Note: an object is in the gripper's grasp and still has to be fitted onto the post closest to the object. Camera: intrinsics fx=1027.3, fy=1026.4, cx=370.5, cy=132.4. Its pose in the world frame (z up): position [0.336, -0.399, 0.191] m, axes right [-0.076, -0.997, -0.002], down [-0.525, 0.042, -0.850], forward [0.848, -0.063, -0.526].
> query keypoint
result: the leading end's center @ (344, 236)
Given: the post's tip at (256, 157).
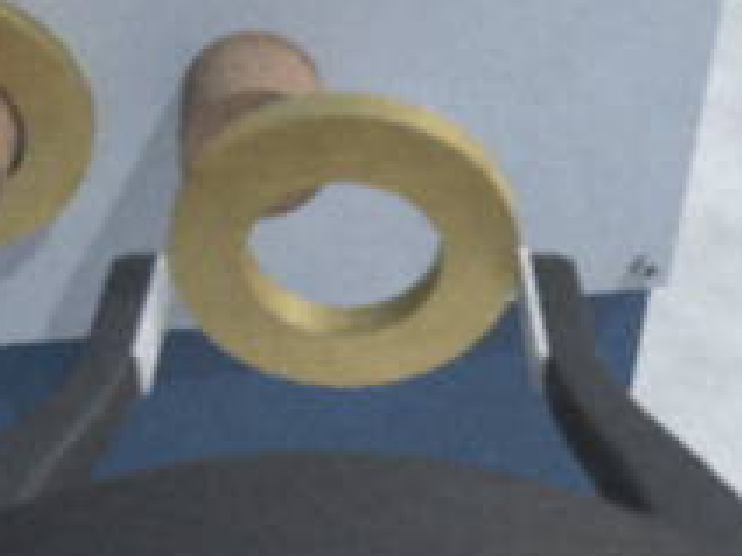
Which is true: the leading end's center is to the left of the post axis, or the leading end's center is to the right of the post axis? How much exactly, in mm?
Right, 10.3 mm

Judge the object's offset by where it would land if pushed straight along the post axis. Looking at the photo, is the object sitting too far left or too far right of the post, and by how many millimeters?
Too far right, 10.3 mm

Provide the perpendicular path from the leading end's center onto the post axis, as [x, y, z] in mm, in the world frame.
[-0.5, 10.4, 1.4]

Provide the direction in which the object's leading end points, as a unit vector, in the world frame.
[1.00, -0.08, 0.03]

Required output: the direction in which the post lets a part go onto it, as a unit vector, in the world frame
[1.00, 0.05, 0.00]

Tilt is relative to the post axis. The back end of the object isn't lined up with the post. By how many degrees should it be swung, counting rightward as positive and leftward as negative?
+7°

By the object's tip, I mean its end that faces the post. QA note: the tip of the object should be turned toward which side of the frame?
Left

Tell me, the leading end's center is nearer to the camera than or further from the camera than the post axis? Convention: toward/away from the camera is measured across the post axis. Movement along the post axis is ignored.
Further

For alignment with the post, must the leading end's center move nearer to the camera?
Yes

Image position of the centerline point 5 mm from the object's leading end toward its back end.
(343, 262)

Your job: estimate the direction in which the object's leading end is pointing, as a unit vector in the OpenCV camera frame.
[0.00, -0.55, 0.83]

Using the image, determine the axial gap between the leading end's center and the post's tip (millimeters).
17.5 mm

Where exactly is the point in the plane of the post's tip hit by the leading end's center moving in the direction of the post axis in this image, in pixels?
(331, 160)

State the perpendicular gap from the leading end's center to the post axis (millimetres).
10.5 mm
